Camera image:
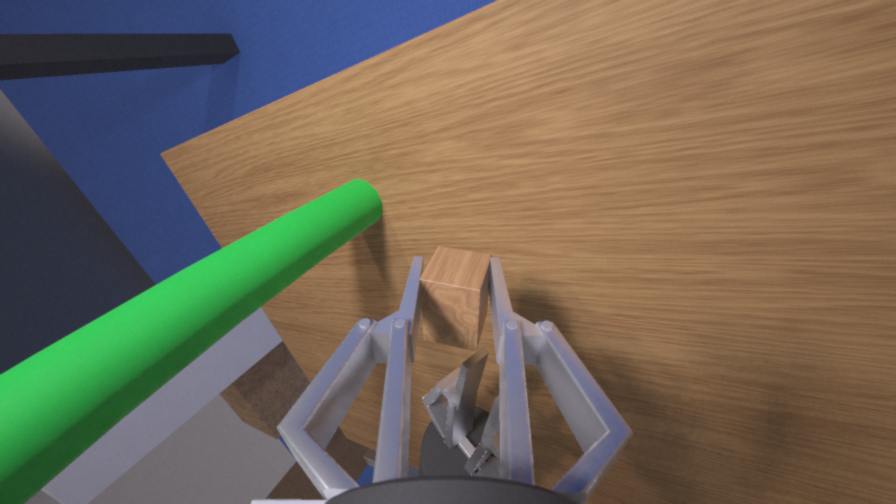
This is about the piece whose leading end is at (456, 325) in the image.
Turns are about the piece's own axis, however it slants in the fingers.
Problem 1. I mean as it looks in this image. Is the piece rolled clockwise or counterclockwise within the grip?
Clockwise
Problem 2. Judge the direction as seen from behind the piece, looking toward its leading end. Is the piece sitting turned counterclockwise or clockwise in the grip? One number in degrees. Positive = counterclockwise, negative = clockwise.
-15.1
